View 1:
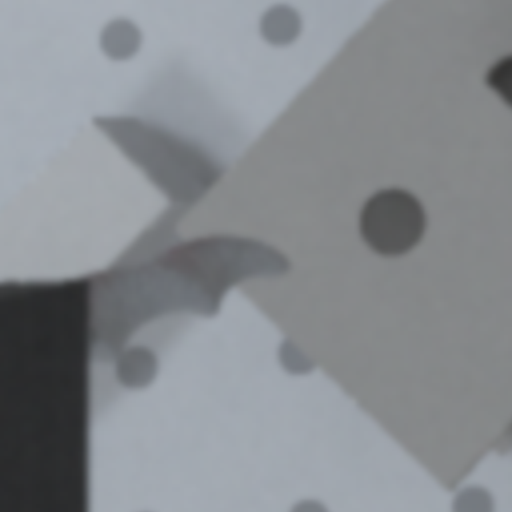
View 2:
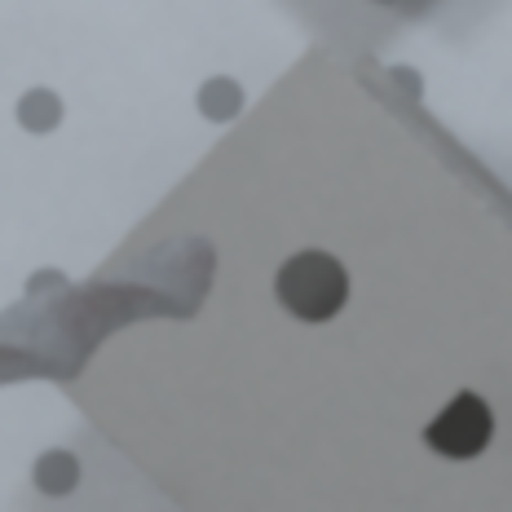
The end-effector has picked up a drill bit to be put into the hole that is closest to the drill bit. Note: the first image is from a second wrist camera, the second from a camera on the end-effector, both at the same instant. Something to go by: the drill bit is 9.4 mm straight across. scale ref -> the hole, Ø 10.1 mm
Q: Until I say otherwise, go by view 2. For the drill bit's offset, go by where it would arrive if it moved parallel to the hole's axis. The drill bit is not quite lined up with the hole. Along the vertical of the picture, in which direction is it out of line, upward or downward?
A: Upward
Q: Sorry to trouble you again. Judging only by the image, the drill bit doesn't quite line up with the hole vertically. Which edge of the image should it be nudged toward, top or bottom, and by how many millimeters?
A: Bottom, 4.6 mm
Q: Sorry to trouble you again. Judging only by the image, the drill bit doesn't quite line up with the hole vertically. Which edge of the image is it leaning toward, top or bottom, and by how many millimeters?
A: Top, 4.6 mm
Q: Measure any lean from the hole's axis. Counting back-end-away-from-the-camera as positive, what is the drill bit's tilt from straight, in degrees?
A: 4.9 degrees
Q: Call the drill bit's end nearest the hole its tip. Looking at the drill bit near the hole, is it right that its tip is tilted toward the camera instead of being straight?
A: Yes
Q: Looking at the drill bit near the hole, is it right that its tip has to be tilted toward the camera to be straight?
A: No
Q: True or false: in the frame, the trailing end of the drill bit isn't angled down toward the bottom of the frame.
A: False
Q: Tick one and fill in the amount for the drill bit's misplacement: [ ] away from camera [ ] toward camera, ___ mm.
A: Away from camera, 1.4 mm
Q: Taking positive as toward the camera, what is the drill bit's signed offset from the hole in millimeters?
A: -1.4 mm
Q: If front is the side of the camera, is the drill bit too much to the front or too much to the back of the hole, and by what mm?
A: Too much to the back, 1.4 mm.
